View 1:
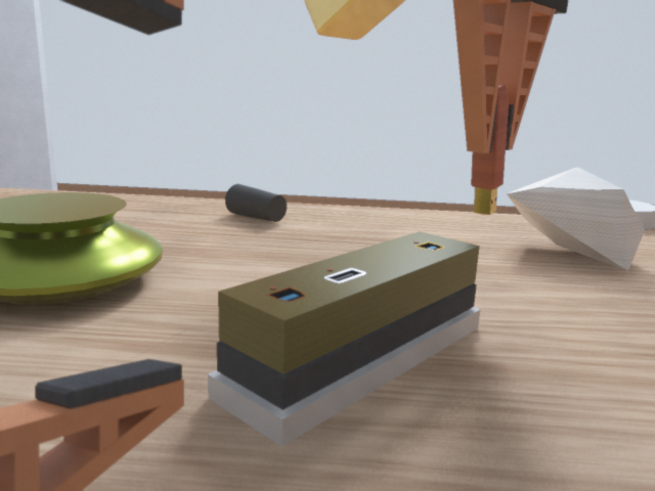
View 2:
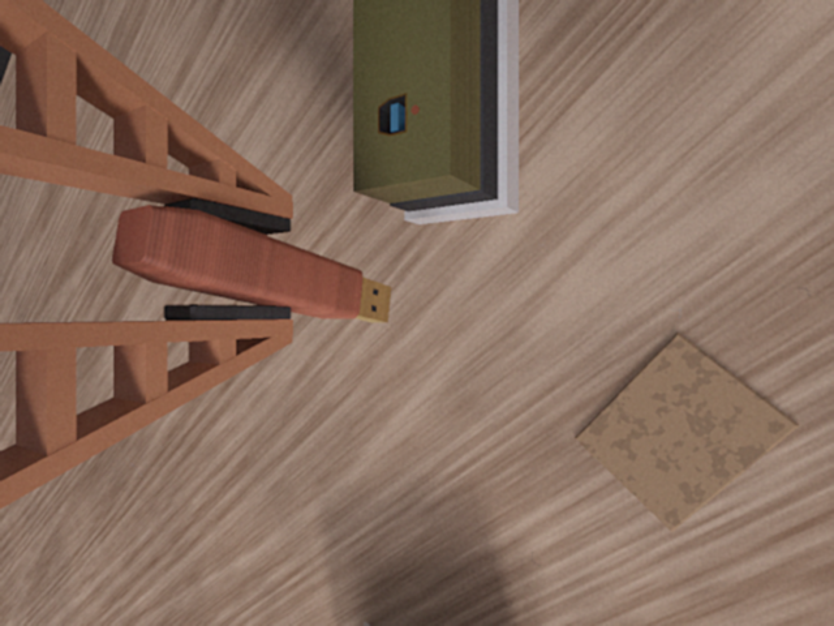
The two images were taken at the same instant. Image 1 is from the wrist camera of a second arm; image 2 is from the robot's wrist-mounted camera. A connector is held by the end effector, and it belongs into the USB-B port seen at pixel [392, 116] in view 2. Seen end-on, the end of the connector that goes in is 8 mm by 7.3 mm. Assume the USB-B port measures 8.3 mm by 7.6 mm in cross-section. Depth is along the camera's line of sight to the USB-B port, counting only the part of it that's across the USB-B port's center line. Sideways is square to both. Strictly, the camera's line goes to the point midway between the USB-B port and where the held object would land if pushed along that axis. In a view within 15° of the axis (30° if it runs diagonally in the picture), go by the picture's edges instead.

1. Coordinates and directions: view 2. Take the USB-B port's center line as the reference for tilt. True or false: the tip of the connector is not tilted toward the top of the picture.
True

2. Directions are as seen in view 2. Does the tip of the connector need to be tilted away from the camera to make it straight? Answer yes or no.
yes

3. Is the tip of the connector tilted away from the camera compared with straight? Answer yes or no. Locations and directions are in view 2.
no

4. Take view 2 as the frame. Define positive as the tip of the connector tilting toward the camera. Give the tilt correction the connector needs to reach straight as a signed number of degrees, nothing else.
-4

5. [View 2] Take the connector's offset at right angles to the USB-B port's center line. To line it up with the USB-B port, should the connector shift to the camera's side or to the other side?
the other side

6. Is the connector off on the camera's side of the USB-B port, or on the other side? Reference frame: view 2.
the camera's side

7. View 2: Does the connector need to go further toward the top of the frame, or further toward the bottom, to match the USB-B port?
Further toward the top

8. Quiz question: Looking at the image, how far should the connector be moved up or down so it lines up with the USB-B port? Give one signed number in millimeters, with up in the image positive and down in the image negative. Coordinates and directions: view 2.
+41.8 mm
